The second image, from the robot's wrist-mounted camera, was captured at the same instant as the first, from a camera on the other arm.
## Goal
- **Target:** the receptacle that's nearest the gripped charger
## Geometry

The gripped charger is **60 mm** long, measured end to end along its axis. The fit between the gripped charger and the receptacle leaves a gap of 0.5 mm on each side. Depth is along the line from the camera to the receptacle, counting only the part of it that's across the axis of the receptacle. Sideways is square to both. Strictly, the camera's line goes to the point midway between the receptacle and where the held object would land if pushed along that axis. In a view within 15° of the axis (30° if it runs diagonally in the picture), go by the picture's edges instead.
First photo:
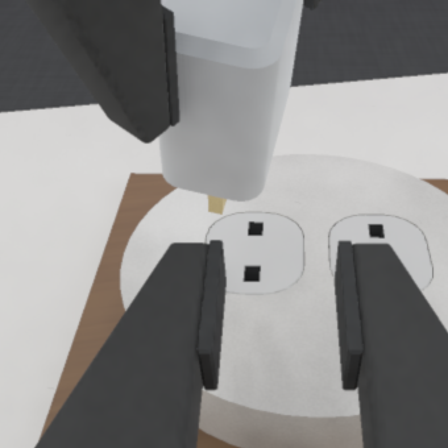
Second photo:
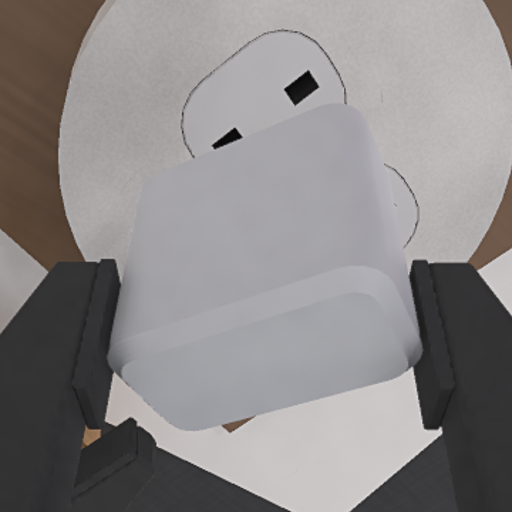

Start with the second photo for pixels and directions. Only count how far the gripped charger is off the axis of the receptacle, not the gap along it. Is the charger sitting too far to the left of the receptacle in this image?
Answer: Yes

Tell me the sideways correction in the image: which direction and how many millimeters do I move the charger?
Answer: Right, 2 mm

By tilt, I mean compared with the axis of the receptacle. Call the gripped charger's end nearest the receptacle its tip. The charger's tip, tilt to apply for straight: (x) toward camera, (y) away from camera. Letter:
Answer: y

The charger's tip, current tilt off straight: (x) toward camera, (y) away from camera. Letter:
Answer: x

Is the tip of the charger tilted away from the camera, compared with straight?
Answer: No

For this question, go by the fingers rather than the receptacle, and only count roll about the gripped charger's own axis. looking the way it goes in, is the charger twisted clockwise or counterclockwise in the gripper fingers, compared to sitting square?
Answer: counterclockwise

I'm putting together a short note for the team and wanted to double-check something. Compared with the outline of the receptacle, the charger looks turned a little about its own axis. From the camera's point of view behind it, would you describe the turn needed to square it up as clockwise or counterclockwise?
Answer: Counterclockwise

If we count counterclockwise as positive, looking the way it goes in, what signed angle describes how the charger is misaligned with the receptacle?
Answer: -9°

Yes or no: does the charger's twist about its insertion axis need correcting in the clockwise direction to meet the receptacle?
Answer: No

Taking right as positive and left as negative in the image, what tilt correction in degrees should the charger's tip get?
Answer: -15°

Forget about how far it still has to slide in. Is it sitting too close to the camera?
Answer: Yes

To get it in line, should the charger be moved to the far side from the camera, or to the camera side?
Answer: To the far side from the camera, 7 mm.

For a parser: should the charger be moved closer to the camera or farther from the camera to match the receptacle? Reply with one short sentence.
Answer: It should be moved farther from the camera.
